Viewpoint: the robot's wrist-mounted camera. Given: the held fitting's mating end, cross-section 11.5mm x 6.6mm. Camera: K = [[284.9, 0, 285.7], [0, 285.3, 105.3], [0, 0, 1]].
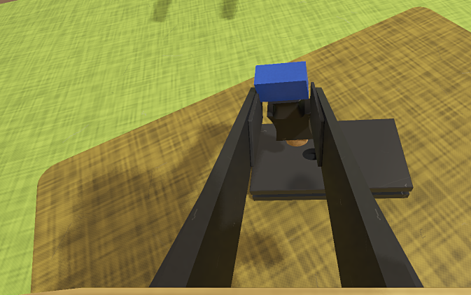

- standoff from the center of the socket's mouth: 22.5 mm
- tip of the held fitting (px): [297, 140]
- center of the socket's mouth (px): [313, 154]
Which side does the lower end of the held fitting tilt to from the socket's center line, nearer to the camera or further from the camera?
further
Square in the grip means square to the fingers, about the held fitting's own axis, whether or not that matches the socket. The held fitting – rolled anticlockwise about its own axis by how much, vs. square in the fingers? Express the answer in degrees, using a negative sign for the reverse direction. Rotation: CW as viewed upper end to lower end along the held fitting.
-1.0
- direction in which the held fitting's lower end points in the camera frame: [0.14, 0.55, 0.82]
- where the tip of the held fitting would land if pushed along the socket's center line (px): [299, 161]
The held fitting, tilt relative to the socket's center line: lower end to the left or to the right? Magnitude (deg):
3.0° right
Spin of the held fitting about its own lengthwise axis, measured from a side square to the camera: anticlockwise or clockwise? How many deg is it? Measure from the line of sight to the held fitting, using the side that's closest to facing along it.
12.4° clockwise
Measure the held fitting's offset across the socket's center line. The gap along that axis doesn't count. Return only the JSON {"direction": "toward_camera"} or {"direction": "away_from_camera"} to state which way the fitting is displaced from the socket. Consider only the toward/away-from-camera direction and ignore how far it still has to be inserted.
{"direction": "toward_camera"}
